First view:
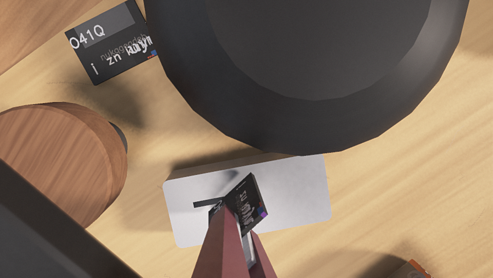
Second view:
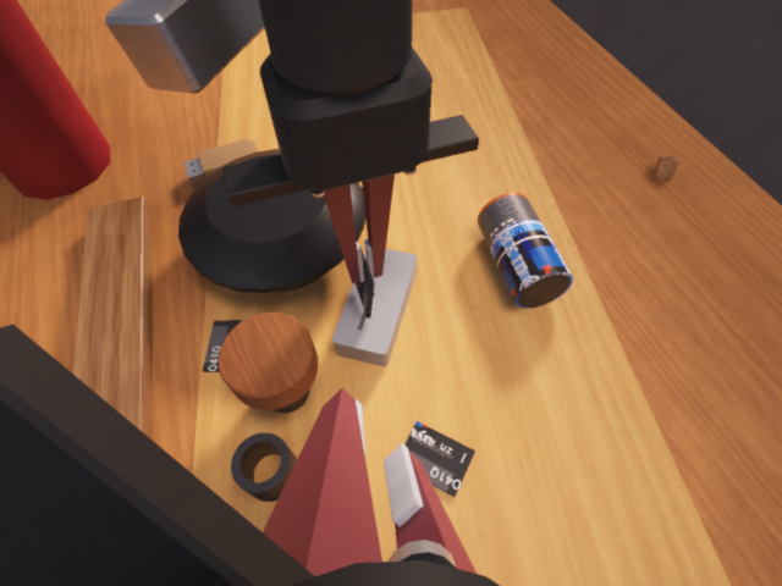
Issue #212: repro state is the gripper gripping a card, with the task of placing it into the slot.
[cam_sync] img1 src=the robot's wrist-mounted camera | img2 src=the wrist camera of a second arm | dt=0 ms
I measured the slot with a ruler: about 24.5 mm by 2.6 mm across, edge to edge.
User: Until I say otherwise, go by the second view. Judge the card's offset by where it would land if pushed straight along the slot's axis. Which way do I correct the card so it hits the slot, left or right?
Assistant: right
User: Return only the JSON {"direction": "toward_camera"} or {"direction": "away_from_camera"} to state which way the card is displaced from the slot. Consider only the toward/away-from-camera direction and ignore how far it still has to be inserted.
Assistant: {"direction": "away_from_camera"}
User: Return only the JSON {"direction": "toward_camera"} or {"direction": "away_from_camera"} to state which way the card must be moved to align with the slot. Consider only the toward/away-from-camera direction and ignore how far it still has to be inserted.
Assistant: {"direction": "toward_camera"}
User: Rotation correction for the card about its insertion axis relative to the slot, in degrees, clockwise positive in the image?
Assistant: +34
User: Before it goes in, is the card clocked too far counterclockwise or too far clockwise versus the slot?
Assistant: counterclockwise
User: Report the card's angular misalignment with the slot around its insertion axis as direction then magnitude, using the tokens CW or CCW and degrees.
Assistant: CCW 34
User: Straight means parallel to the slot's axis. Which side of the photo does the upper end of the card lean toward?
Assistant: The right.
